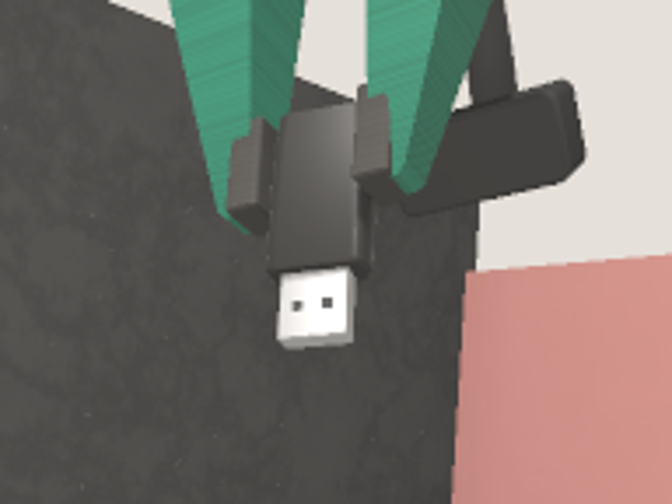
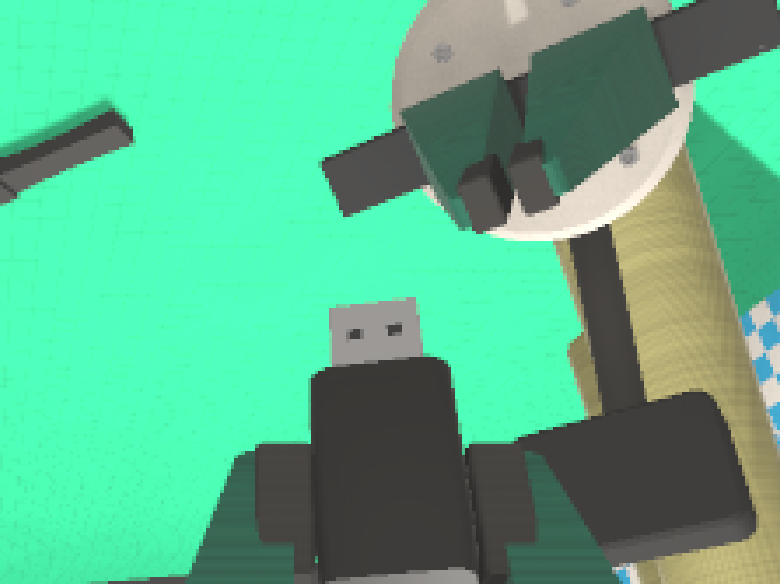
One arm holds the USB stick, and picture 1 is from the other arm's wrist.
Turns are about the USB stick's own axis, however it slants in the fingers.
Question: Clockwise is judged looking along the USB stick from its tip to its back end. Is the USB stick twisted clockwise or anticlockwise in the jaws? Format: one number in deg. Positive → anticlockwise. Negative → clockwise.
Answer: -11
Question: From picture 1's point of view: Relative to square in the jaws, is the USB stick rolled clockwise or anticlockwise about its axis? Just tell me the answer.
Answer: Clockwise
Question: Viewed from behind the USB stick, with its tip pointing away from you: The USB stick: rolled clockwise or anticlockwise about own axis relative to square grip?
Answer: Anticlockwise
